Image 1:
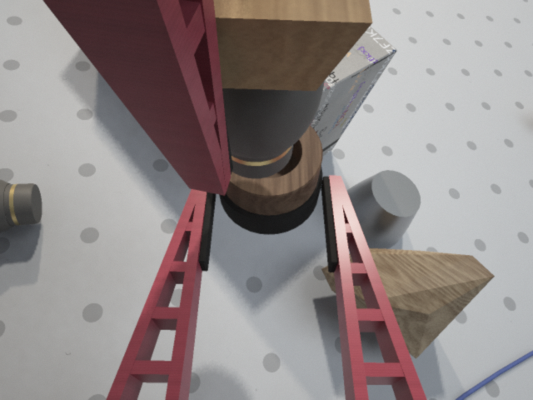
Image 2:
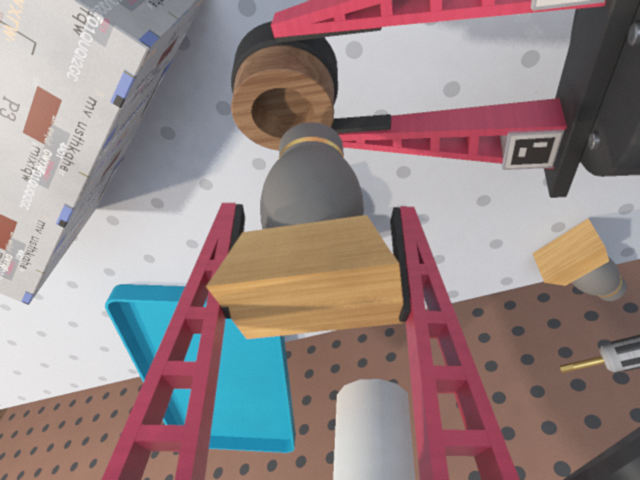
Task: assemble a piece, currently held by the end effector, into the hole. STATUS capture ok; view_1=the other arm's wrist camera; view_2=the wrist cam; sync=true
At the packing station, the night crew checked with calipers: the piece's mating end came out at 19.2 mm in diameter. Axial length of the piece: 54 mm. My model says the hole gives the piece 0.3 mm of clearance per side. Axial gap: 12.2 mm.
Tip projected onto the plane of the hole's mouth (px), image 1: (256,173)
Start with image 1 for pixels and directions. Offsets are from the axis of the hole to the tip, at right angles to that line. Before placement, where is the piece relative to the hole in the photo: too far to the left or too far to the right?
It's too far to the left.
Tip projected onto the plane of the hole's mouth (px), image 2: (311,119)
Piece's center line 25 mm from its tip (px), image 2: (311,210)
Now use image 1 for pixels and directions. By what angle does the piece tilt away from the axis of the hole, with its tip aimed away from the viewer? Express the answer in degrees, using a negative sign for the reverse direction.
2
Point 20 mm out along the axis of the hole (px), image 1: (269,102)
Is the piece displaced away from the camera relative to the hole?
No
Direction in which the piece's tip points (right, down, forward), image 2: [-0.02, -0.81, 0.59]
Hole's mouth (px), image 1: (269,149)
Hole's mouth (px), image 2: (282,114)
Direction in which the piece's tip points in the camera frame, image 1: [-0.03, 0.45, 0.89]
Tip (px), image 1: (255,148)
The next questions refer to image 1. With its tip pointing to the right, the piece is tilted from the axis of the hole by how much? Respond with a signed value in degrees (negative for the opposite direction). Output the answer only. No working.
-1
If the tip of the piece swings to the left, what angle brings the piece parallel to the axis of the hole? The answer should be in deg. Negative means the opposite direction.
-1
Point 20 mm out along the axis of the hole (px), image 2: (279,160)
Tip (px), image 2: (311,146)
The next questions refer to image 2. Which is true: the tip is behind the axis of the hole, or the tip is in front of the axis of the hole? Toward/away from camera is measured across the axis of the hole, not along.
Behind
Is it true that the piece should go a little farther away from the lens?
No
